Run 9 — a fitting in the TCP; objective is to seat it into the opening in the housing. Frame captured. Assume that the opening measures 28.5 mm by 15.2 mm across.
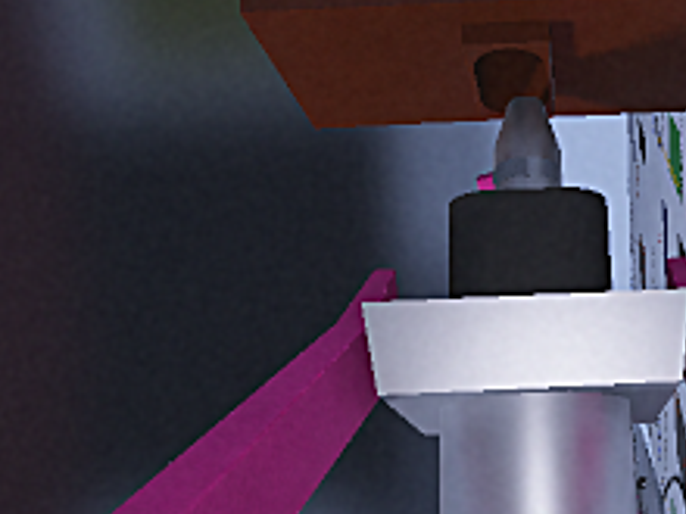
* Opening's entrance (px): (512, 83)
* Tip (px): (526, 111)
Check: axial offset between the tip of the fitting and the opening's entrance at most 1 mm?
No
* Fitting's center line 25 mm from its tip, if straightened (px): (529, 216)
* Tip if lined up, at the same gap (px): (512, 97)
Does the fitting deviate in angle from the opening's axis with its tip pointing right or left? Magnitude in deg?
0°
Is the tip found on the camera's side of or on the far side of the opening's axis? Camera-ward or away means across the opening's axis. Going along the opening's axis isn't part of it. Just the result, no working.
Far side
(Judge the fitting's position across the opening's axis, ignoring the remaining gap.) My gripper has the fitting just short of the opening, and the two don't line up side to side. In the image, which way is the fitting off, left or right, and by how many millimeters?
Right, 3 mm
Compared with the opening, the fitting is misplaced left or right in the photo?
Right
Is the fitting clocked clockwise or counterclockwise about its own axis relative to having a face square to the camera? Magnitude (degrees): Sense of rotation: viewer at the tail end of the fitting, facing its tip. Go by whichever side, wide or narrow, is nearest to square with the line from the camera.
2° counterclockwise
